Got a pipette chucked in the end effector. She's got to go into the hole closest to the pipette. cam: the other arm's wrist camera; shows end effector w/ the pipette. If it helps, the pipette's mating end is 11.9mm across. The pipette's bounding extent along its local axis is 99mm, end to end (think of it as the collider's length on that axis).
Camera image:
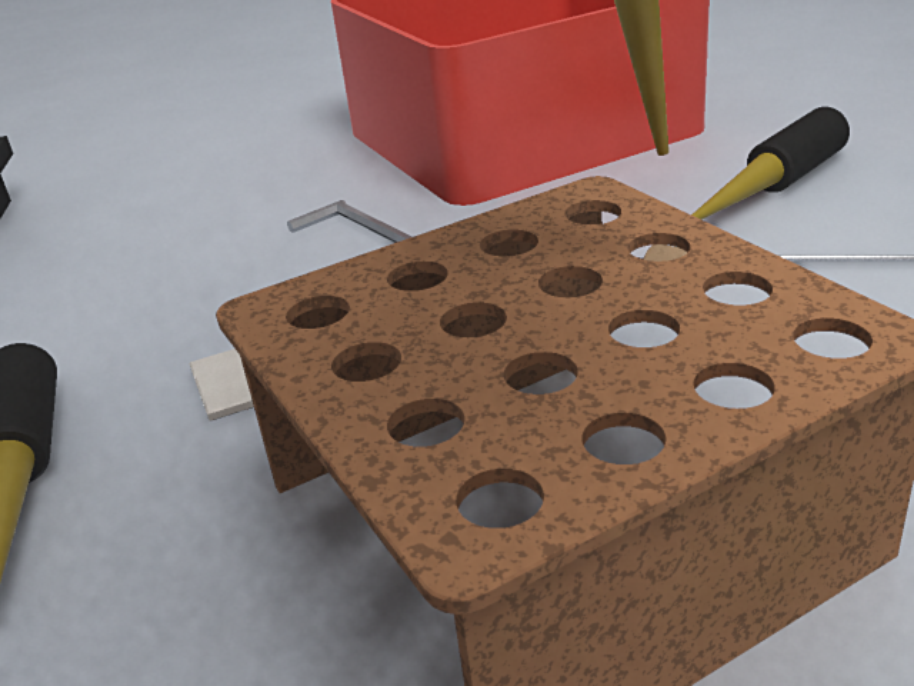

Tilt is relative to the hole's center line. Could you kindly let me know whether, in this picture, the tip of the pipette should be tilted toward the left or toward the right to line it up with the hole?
The tip should be tilted toward the left.
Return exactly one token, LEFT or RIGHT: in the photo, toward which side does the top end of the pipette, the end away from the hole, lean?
LEFT
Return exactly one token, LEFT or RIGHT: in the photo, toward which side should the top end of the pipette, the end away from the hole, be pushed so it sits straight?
RIGHT
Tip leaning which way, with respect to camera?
Away from the camera.
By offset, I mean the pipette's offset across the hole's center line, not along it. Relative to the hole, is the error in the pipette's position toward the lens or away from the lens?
Toward the lens
